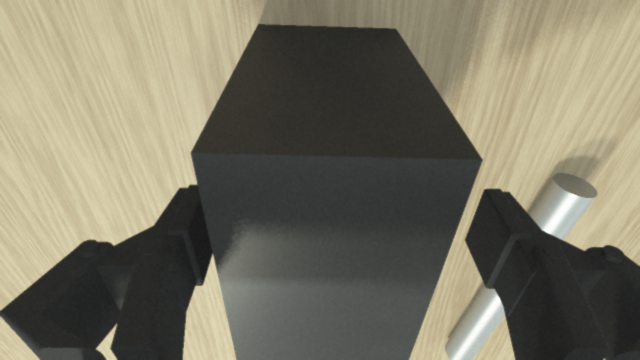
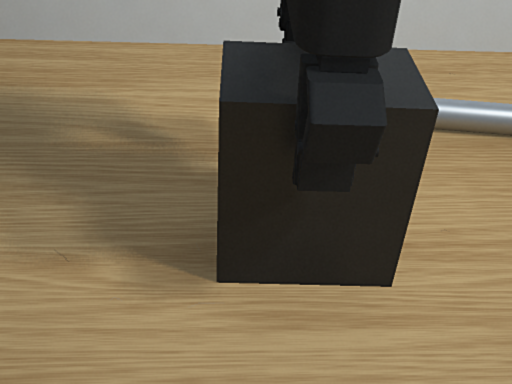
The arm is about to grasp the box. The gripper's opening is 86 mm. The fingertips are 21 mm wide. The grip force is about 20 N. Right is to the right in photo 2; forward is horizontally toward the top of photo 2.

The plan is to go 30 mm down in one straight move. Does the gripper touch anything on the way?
Yes
